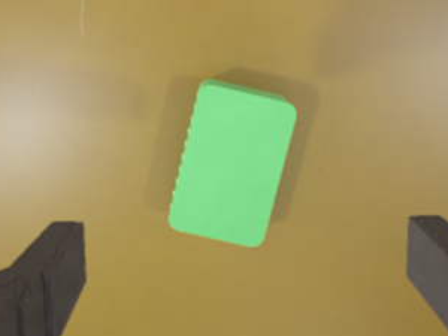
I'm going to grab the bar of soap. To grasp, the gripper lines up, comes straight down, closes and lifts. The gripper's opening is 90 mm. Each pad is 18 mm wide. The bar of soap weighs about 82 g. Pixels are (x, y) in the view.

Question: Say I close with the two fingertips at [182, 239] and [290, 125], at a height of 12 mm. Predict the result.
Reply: A finger hits the bar of soap on the way in.
